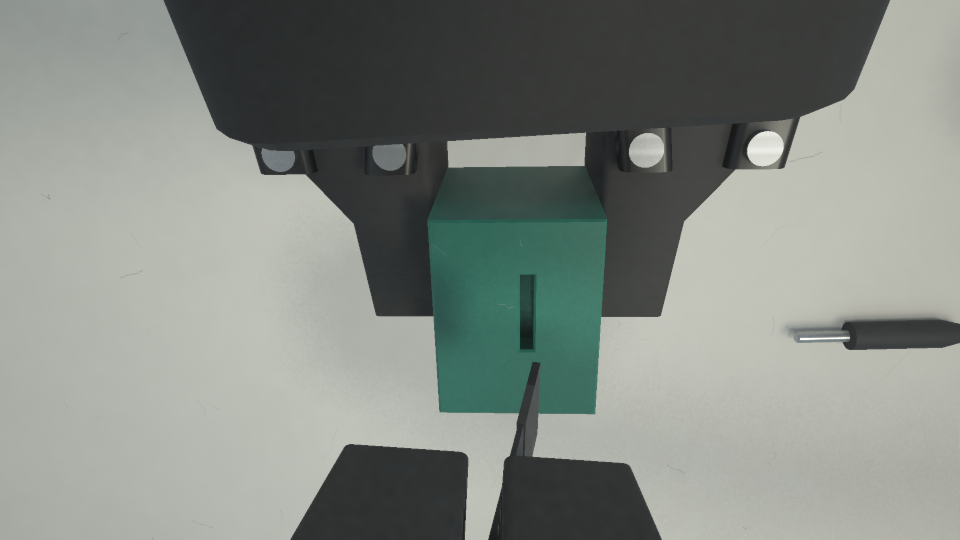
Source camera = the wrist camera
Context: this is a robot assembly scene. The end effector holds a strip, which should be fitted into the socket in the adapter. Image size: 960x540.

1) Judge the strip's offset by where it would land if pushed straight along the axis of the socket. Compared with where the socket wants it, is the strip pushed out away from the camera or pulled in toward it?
Pushed out
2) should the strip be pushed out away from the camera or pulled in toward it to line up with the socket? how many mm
pulled in toward the camera, 2.8 mm
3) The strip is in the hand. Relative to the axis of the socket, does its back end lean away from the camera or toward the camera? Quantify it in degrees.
away, 6 degrees
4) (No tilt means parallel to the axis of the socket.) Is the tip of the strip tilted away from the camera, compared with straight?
No
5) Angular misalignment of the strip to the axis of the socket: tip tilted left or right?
right
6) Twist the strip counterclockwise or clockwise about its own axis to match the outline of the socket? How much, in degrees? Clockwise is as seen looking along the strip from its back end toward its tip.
counterclockwise, 1 degree
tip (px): x=535, y=398
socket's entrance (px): x=526, y=314
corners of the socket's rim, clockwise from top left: x=520, y=275, x=534, y=275, x=533, y=350, x=520, y=350
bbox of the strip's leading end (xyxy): [530, 361, 540, 432]
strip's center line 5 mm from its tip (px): x=528, y=428
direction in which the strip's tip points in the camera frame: [0.23, -0.49, 0.84]
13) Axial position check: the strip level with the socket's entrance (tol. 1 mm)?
no
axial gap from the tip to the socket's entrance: 16.0 mm
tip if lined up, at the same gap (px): x=529, y=378
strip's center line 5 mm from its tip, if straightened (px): x=536, y=425
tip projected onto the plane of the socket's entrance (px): x=531, y=331
